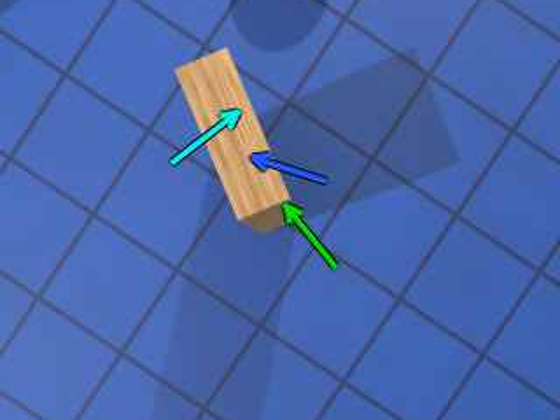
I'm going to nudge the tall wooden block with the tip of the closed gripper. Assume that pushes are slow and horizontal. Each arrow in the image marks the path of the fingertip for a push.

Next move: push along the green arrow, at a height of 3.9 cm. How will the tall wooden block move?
It slides along with almost no turn.
